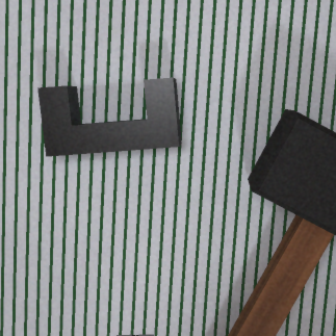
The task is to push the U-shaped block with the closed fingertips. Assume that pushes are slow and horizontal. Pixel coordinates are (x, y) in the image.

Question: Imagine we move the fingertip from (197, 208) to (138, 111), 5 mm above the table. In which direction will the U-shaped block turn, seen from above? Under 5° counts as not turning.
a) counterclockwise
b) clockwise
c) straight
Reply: a
